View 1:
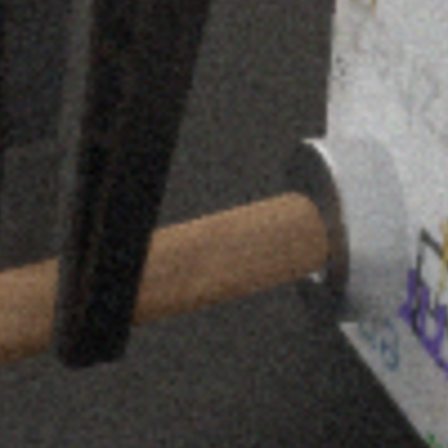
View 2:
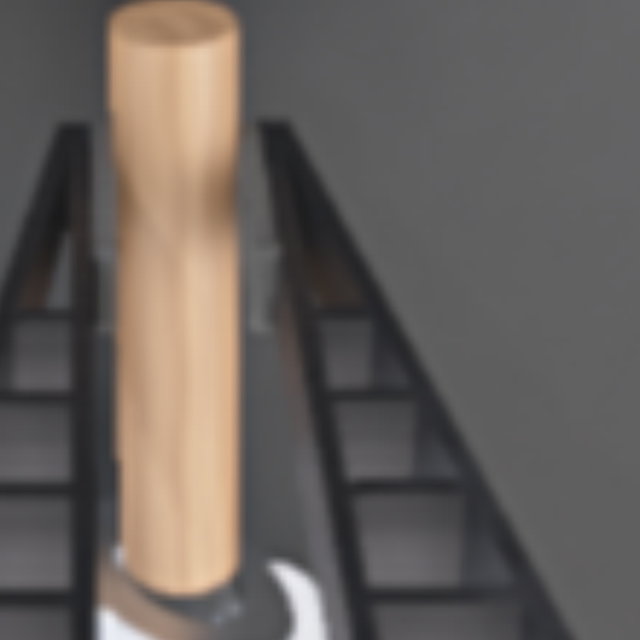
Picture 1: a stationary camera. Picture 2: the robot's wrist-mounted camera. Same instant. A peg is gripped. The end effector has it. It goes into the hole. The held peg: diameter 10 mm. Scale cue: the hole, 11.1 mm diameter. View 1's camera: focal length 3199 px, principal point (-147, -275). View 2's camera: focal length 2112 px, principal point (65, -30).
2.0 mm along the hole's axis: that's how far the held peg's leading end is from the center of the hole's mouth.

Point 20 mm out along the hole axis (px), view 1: (156, 243)
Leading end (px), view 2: (179, 556)
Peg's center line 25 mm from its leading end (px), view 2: (176, 310)
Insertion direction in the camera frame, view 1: [0.98, -0.04, 0.20]
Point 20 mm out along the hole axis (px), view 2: (262, 392)
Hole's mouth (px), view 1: (314, 231)
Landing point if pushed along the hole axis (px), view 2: (171, 574)

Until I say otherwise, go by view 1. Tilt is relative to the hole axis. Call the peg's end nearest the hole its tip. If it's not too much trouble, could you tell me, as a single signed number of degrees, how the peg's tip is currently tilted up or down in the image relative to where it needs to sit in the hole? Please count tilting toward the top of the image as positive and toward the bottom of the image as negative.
+9°
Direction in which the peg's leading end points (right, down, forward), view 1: [0.84, -0.13, 0.53]
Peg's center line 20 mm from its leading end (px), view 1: (171, 271)
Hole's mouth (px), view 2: (181, 575)

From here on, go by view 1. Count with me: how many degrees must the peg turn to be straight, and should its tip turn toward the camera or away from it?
19 degrees, toward the camera.

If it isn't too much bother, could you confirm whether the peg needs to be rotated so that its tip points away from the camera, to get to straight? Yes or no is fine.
No
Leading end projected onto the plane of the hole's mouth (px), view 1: (316, 233)
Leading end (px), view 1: (301, 234)

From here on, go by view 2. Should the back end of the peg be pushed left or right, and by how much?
Right, 20°

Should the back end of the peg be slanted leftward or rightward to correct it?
It should be slanted rightward.
